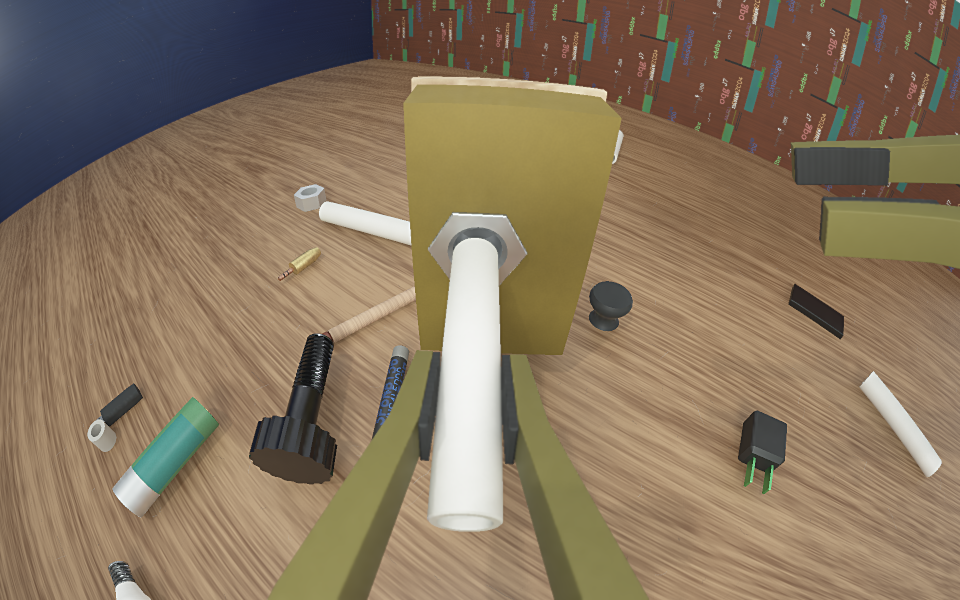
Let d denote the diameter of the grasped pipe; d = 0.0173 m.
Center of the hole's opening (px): [477, 252]
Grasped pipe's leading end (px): [475, 256]
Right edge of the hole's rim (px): [502, 253]
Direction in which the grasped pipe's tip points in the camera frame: [0.02, -0.68, 0.73]
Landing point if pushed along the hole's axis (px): [475, 253]
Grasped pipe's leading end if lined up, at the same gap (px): [477, 255]
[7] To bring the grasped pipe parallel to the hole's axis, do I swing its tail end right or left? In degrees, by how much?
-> 0 degrees
